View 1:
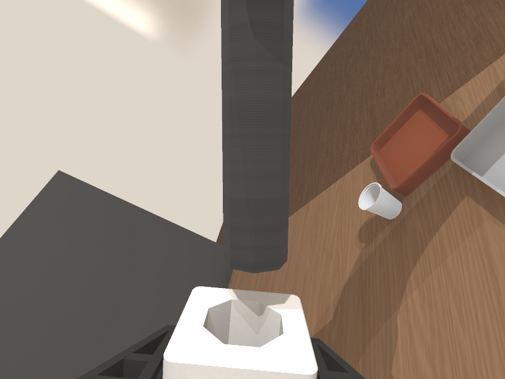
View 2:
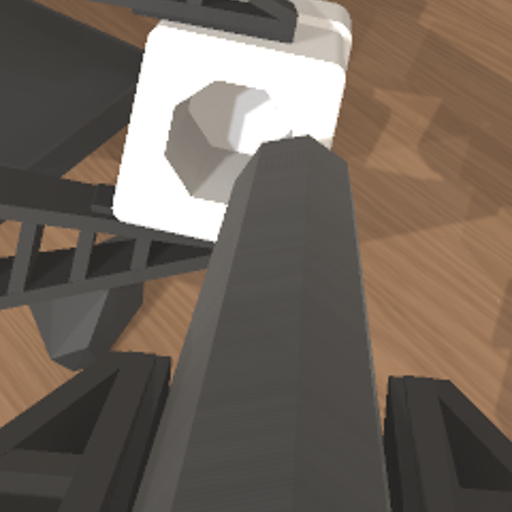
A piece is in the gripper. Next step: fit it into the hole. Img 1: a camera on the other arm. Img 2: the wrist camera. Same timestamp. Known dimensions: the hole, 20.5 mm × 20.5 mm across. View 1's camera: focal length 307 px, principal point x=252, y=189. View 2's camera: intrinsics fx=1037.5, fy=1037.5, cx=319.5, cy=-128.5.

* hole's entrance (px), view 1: x=244, y=320
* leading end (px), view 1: x=255, y=259
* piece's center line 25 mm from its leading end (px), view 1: x=255, y=176
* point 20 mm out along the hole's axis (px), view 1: x=250, y=248
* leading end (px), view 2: x=294, y=194
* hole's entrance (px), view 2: x=228, y=143
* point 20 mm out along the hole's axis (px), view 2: x=214, y=183
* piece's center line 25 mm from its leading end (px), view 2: x=290, y=245
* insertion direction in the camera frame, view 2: [0.02, -0.03, 1.00]
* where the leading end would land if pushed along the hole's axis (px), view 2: x=297, y=169
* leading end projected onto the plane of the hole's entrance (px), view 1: x=251, y=297
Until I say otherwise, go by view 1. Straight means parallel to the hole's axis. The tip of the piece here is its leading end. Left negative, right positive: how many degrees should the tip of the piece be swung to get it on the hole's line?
-4.5°
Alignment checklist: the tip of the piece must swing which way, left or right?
left
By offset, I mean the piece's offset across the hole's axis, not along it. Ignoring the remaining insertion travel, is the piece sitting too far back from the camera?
Yes.
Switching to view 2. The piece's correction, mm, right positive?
-12 mm
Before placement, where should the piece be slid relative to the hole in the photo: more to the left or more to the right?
It should be slid more to the left.
